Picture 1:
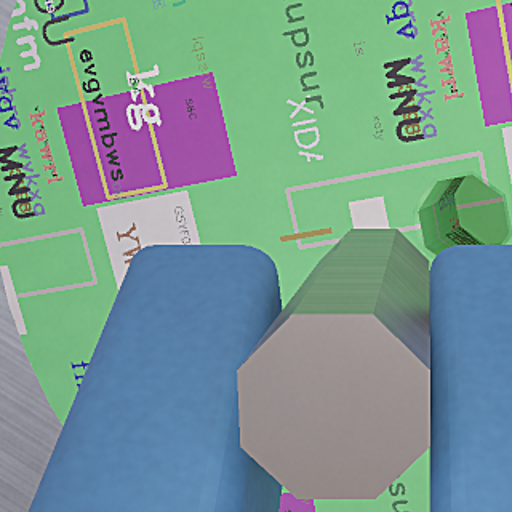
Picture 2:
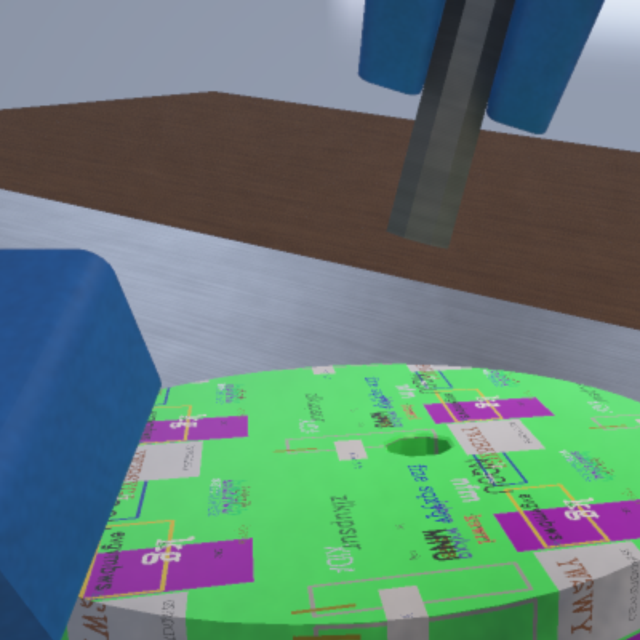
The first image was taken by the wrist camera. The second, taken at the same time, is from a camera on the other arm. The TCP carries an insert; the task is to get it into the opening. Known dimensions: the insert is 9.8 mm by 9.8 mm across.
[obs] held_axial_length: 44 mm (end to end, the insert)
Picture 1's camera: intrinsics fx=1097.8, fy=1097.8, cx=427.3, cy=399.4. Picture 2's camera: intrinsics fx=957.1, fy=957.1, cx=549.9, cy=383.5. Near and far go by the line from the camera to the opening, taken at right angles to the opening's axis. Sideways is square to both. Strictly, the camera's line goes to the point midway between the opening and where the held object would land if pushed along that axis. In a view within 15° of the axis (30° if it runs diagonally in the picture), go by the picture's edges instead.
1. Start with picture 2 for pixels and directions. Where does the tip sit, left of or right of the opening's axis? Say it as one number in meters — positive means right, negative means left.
0.000
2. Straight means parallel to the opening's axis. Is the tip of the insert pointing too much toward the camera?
Yes
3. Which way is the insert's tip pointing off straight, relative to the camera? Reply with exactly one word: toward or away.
toward
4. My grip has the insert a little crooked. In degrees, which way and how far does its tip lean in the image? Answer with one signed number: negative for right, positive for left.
15°
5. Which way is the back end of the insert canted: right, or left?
It's canted right.
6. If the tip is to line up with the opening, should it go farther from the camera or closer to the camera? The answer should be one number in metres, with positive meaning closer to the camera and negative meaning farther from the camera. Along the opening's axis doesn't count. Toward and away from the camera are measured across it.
-0.001
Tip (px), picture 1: (374, 283)
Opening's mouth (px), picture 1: (462, 222)
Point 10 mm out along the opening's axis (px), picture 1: (440, 235)
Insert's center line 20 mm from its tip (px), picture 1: (361, 324)
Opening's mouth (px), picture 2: (418, 444)
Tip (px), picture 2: (417, 239)
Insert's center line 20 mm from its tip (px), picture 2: (451, 112)
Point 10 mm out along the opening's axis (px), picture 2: (418, 386)
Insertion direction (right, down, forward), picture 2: [-0.03, 0.96, 0.26]
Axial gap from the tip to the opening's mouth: 0.034 m
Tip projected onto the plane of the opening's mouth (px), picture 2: (419, 445)
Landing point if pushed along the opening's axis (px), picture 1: (463, 229)
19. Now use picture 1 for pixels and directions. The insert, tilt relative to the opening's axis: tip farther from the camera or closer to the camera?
Farther
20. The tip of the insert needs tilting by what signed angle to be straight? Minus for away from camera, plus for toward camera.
+14°
